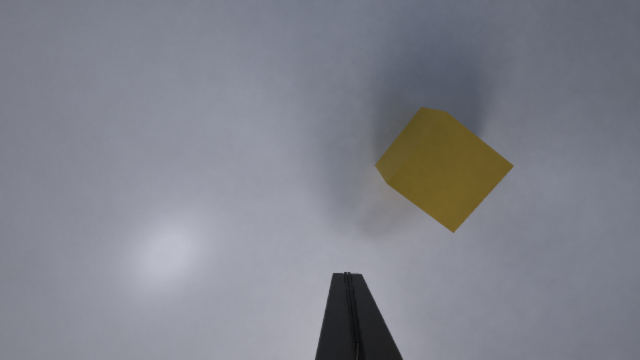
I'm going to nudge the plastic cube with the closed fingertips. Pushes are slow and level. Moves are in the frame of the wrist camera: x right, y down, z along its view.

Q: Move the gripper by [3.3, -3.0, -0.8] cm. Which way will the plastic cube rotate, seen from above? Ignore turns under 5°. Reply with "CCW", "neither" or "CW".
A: CCW
